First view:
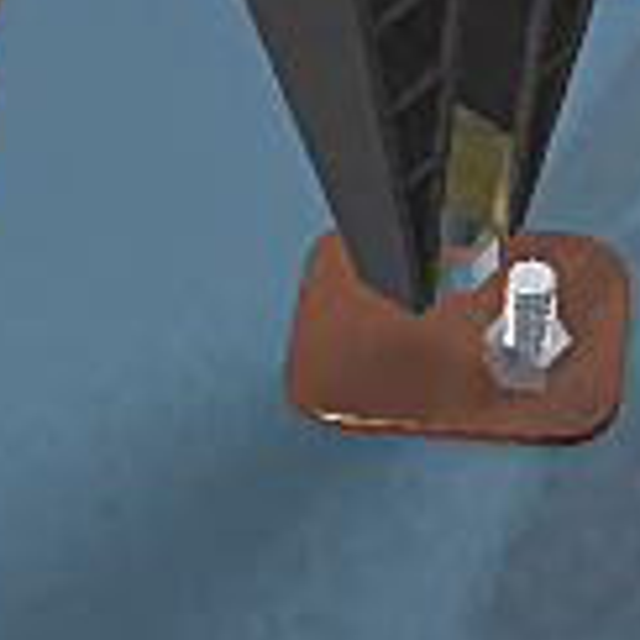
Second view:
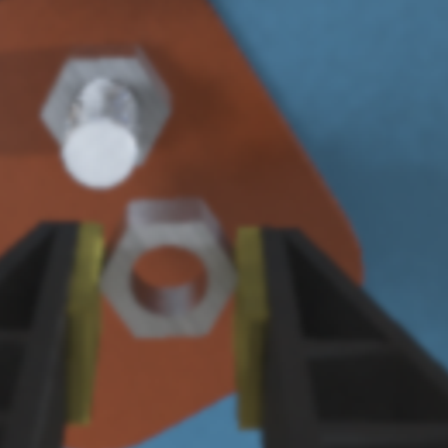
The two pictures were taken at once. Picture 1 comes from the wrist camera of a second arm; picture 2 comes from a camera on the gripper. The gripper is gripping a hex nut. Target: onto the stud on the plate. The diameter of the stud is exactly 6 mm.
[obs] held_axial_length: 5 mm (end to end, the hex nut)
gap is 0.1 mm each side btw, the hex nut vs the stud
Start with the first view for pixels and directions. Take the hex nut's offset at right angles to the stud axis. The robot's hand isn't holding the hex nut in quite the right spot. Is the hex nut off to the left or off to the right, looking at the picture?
It's off to the left.

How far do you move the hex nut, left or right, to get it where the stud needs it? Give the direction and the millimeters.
9.5 mm right
